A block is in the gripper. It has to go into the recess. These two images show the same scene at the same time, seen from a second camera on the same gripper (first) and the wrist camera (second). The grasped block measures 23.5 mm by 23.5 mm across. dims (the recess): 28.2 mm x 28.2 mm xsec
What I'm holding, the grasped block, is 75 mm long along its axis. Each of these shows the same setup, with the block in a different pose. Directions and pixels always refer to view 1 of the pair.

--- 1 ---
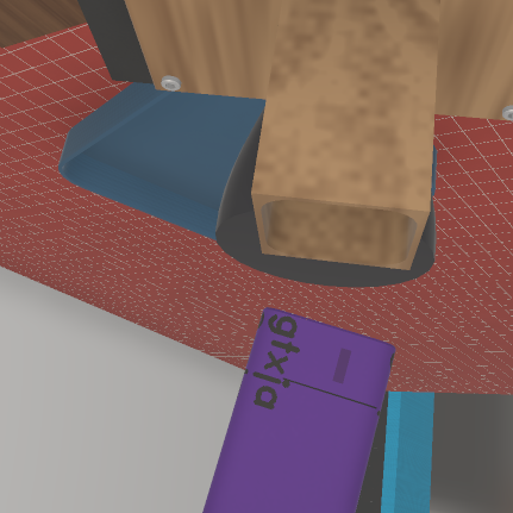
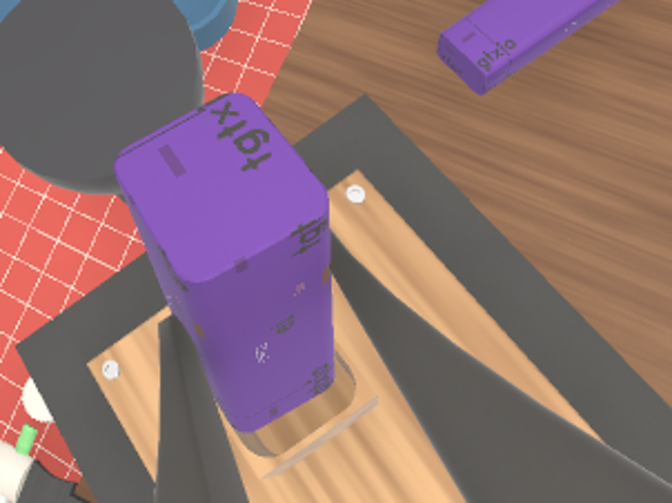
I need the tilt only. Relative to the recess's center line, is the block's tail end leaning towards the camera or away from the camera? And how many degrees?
9° away
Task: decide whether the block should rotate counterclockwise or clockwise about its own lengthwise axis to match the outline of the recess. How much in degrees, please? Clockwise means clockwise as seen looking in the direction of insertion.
3° counterclockwise
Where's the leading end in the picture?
(327, 330)
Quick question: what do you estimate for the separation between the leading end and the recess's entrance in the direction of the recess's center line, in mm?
18

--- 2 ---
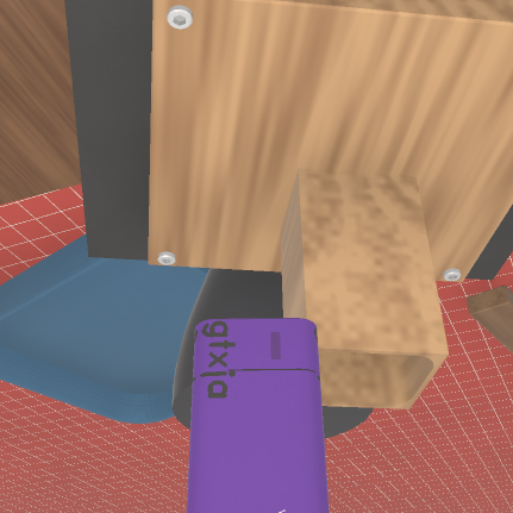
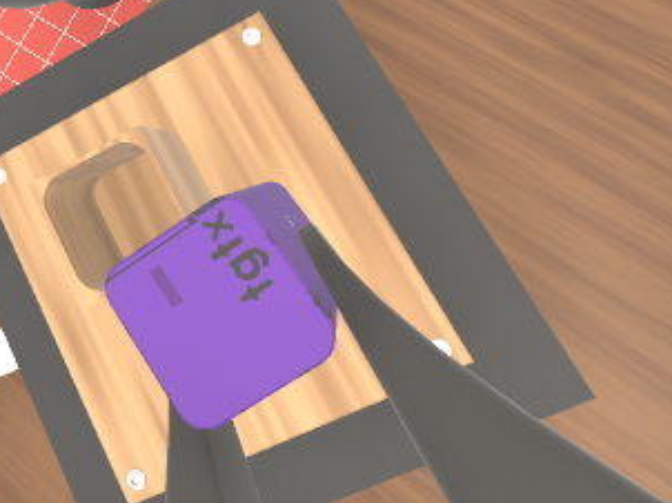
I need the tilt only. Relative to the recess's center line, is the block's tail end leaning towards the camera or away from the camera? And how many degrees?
0°
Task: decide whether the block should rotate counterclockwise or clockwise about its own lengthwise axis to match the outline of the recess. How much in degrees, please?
7° clockwise
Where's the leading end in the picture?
(256, 345)
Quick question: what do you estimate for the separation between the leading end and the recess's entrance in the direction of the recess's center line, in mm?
3

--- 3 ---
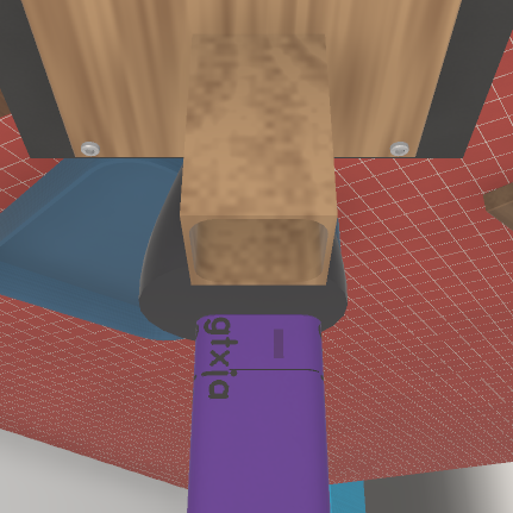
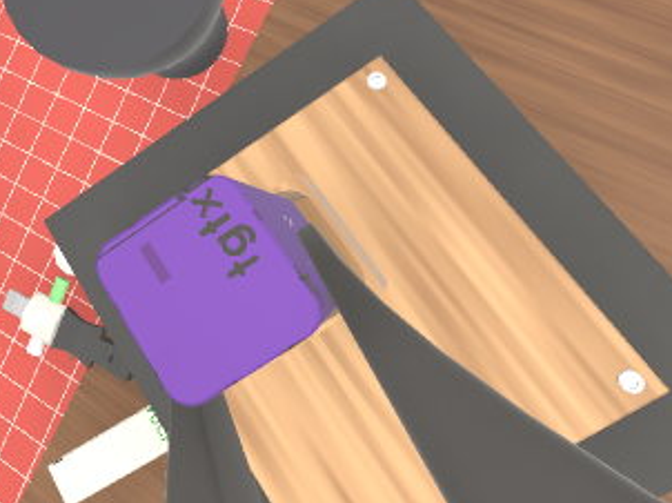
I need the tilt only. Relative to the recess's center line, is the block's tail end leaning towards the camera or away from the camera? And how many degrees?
0°
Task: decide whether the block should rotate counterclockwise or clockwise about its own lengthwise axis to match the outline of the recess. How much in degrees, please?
0°
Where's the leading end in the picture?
(258, 337)
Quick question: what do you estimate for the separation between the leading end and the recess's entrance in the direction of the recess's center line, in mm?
19

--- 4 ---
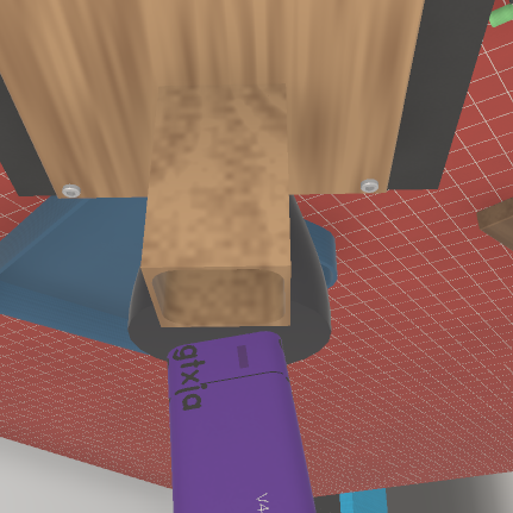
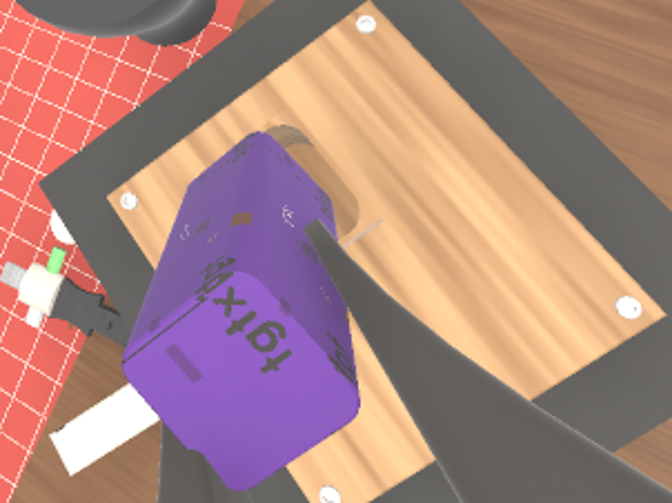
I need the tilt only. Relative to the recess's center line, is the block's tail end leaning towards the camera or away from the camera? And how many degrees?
19° towards
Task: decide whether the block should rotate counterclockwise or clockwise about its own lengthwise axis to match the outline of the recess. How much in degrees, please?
3° clockwise
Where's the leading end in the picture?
(229, 374)
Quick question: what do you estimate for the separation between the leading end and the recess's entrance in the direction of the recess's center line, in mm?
17
